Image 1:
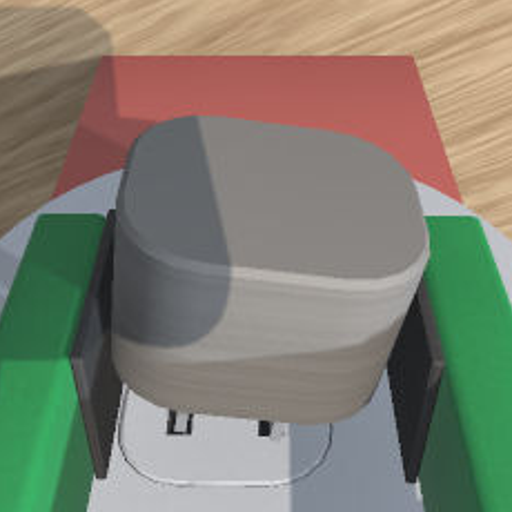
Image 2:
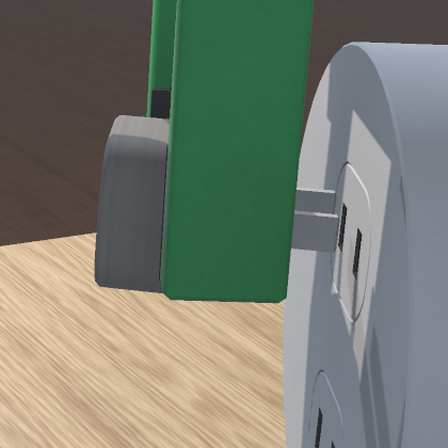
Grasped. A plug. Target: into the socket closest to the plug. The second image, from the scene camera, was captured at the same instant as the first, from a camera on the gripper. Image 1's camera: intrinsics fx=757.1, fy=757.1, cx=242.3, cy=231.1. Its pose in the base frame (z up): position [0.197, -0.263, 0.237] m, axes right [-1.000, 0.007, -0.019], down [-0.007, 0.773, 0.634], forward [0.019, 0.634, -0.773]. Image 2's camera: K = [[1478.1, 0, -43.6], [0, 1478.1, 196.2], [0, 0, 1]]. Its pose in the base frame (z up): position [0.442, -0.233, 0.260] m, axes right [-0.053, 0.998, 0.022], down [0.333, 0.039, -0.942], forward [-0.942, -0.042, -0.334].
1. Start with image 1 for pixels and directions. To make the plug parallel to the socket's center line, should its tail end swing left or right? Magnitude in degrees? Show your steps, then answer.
Leading end at [228, 418]
30 mm back along its center line: [261, 257]
If it were straight, that would be at [222, 253]
The difference has a component of 38.5 px right
At about 8.95 px/mm, that's 38.5 / 8.95 = 4.3 mm
Its tail end leans asin(4.3 / 30) = 8° that way, so its leading end points left
So: left, 8°
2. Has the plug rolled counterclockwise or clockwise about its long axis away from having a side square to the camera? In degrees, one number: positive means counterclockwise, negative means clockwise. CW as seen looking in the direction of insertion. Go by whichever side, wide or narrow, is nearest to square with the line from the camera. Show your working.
Across its leading end, its midline runs from [176, 413] to [279, 423]
Square to the camera, that would run from [177, 407] to [278, 429]
So it's rolled about 8° counterclockwise
So: +8
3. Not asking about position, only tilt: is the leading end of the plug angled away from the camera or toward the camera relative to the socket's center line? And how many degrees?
away, 1°
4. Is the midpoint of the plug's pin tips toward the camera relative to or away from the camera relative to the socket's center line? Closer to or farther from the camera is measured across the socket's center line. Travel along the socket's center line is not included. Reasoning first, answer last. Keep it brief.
Image 1: leading end at [228, 418], socket at [225, 411]
Image 2: leading end at [336, 221], socket at [349, 240]
Let g be the gap along the axis, d the offset away from image 1's camera, and s the offset to the right in image 1
s ≈ 0.3 mm
In image 1 it looks -1.0 mm out along the axis: 0.61 g + 0.79 d = -1.0
In image 2 it looks 2.3 mm out along the axis: 0.98 g + 0.06 d + 0.21 s = 2.3
Solving: g = 2.5 mm, d = -3.2 mm
So: toward
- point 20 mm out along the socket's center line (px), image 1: [222, 311]
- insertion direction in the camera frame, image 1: [0.01, 0.77, 0.63]
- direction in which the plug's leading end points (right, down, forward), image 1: [-0.14, 0.76, 0.64]
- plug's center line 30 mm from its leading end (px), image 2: [161, 204]
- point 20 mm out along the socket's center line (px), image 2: [232, 235]
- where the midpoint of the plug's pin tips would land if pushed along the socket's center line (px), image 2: [351, 221]
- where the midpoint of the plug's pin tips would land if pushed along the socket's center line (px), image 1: [228, 430]
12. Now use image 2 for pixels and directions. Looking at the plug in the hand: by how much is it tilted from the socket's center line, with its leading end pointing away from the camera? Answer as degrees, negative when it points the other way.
-8
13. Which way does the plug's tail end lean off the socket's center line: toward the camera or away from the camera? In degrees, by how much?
away, 8°
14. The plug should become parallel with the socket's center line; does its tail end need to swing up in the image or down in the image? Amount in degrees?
down, 3°
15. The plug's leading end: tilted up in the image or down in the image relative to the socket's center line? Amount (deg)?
down, 3°
